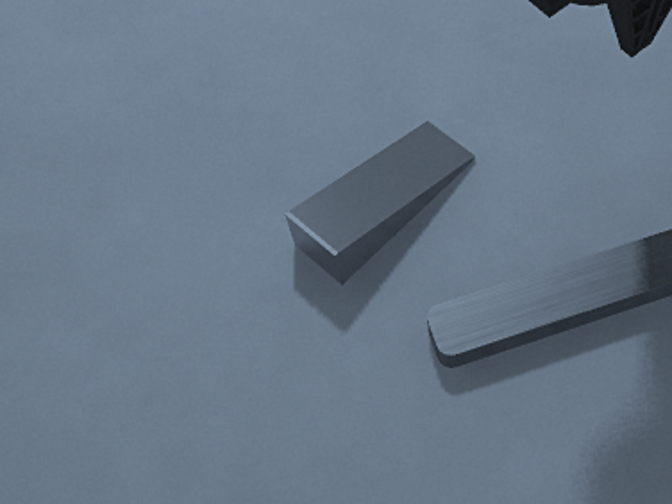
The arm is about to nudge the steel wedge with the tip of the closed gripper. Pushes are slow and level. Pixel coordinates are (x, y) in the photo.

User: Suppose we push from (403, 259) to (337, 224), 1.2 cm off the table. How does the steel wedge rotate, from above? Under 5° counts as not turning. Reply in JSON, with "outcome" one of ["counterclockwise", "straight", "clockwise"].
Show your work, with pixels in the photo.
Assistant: In the photo, it goes mostly left.
The center of mass is at (367, 207).
The push's line passes below the center of mass.
Pushing left, below the center of mass, turns it clockwise.
Answer: {"outcome": "clockwise"}
